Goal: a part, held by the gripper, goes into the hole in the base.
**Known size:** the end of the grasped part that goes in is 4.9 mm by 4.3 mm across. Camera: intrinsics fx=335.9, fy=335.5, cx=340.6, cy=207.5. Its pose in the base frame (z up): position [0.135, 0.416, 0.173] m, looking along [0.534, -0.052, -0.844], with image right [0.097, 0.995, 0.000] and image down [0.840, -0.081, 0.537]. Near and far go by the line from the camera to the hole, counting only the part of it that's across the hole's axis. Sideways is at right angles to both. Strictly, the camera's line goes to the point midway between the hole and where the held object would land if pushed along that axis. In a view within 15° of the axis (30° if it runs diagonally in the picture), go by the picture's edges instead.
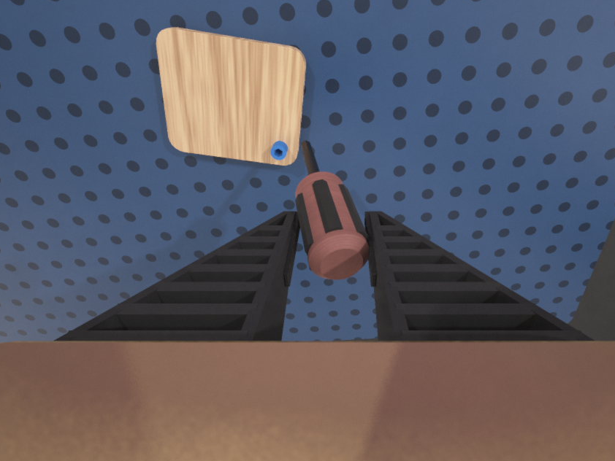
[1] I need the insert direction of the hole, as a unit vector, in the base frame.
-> [0.00, 0.00, -1.00]
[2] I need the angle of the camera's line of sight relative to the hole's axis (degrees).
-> 25°
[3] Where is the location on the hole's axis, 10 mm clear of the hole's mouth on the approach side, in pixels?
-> [275, 160]
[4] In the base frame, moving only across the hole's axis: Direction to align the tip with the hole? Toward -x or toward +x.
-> +x
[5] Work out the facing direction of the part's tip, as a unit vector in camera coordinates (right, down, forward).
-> [-0.22, -0.59, 0.78]
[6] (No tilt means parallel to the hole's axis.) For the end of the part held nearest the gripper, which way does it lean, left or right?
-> right
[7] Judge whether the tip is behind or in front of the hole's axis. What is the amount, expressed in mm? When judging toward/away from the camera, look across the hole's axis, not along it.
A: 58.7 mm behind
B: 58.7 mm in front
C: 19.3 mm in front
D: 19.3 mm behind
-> C
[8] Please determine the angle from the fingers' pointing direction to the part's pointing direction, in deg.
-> 13°
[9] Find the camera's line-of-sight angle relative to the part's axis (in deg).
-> 27°
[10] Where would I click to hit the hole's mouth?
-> [278, 152]
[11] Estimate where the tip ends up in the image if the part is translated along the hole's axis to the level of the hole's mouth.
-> [309, 129]
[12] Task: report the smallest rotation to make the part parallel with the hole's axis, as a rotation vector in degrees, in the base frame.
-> [12, -6, 0]
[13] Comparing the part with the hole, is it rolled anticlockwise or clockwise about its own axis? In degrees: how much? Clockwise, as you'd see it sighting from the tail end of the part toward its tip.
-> Hard to tell from this view: somewhere between 13° clockwise and 17° anticlockwise. I'd look again from closer, or from another side.
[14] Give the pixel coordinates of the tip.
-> [305, 144]
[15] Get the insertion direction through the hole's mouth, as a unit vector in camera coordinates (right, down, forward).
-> [0.00, -0.54, 0.84]
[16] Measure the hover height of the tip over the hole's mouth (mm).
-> 21.9 mm
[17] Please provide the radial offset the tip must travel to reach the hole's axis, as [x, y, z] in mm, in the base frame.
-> [11.9, -19.3, 0.0]
